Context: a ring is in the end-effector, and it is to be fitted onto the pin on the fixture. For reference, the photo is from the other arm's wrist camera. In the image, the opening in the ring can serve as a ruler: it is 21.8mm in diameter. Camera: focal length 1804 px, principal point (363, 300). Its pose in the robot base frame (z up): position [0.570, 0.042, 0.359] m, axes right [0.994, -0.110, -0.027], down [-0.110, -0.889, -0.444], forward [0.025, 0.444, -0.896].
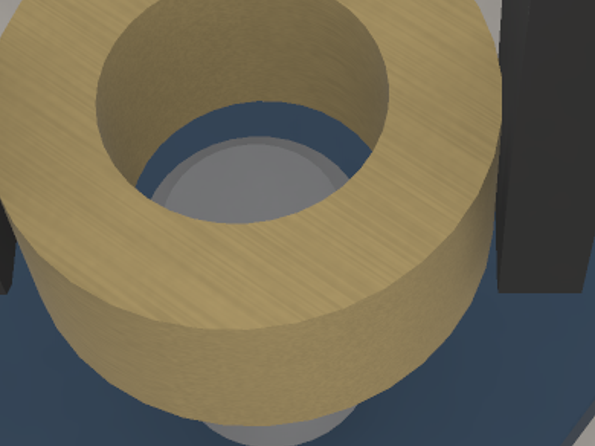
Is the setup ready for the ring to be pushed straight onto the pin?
Yes. It's lined up and straight, so guide it straight on.

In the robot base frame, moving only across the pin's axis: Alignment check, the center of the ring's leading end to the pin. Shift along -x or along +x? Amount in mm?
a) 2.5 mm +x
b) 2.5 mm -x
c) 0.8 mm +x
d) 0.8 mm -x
d

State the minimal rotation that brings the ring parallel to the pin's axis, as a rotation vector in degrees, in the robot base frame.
[0, 0, 0]

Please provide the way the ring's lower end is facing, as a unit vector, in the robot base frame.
[0.00, 0.00, -1.00]

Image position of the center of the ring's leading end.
(260, 212)

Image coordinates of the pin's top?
(251, 222)

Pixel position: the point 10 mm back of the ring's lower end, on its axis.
(250, 149)

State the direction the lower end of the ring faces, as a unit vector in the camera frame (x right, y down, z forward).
[0.03, 0.44, 0.90]

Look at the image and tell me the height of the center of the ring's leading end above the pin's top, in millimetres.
1.1

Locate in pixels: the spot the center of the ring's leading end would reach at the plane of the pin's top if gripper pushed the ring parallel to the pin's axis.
(261, 218)

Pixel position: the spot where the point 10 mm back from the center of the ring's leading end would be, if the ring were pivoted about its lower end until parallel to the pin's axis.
(250, 149)
